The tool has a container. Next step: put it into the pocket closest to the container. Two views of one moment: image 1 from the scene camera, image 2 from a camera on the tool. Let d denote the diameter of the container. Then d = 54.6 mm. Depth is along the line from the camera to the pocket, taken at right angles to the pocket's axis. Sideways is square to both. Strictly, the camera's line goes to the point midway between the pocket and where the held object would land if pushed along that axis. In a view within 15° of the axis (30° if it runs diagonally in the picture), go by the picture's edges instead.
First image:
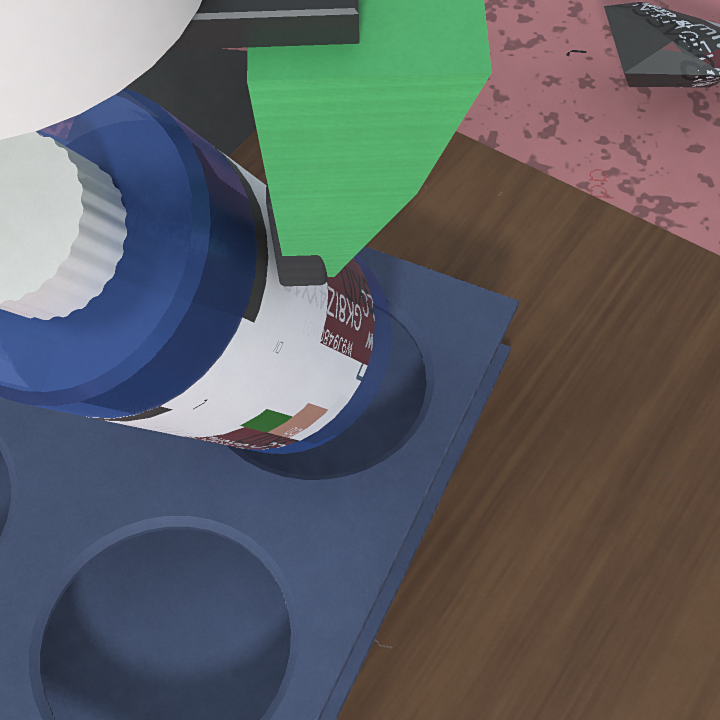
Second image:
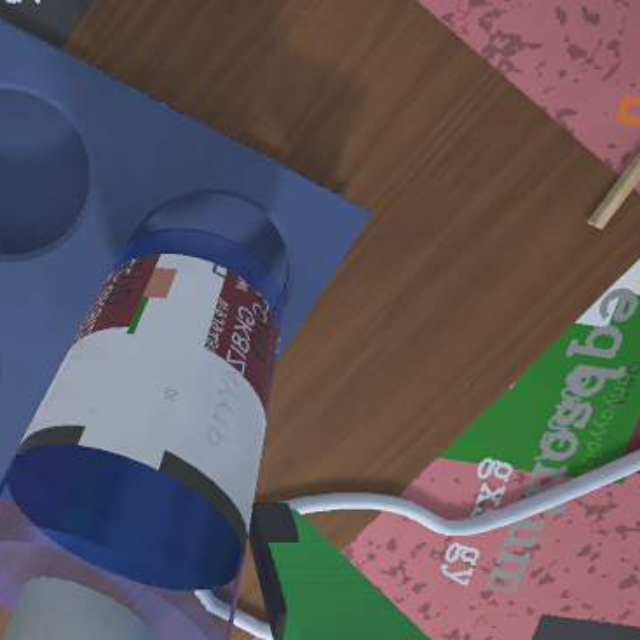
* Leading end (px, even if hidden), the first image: x=287, y=342
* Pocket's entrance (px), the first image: x=317, y=375
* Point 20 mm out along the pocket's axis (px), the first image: x=313, y=330
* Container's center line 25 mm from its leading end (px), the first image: x=242, y=322
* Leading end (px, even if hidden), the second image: x=195, y=294
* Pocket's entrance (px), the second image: x=208, y=274
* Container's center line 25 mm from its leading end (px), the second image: x=176, y=352
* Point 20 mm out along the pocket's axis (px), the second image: x=218, y=296
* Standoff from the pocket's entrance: 16.4 mm
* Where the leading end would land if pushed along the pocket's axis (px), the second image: x=189, y=276
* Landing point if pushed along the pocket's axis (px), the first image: x=292, y=378

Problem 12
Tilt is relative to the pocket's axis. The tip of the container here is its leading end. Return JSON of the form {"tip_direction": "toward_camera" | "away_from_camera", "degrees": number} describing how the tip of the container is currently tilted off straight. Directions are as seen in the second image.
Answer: {"tip_direction": "toward_camera", "degrees": 13.1}

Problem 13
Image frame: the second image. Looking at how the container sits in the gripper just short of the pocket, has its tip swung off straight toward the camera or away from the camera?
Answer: Its tip has swung 13.1° toward the camera.

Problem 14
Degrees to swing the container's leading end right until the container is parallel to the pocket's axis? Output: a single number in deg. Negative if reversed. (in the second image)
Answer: -26.3

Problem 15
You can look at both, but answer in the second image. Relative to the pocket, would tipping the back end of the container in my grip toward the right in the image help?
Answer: Yes

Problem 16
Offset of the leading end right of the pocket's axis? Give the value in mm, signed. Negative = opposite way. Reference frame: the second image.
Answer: -6.3

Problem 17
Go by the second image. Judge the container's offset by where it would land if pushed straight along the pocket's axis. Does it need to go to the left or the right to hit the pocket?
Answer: right
